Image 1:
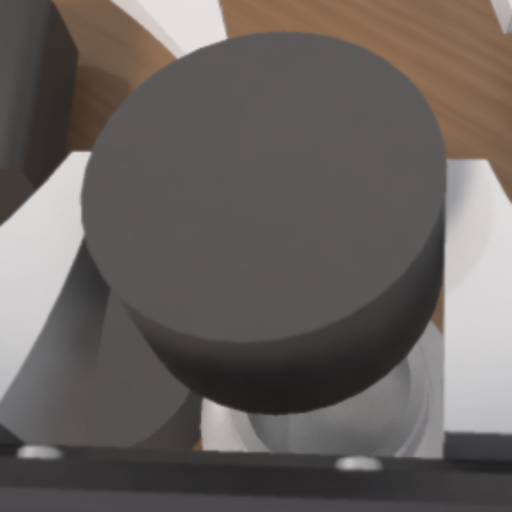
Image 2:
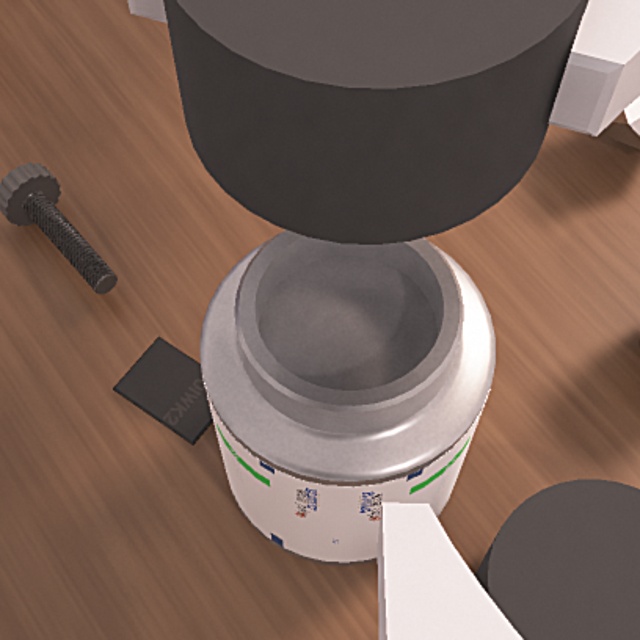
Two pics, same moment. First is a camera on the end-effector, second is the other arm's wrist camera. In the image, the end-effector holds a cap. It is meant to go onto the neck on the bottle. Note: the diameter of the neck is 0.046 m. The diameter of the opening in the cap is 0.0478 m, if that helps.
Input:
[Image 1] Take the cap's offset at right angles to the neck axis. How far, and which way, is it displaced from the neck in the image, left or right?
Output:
1 mm left
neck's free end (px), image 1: (327, 381)
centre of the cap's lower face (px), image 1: (291, 259)
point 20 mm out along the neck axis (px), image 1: (318, 347)
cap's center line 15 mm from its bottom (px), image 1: (279, 215)
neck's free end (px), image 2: (349, 305)
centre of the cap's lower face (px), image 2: (365, 92)
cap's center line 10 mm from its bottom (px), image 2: (368, 39)
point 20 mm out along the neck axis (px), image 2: (352, 248)
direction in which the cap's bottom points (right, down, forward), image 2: [0.03, 0.40, 0.92]
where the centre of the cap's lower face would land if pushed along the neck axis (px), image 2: (352, 305)
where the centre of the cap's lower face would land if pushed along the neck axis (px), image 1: (324, 381)
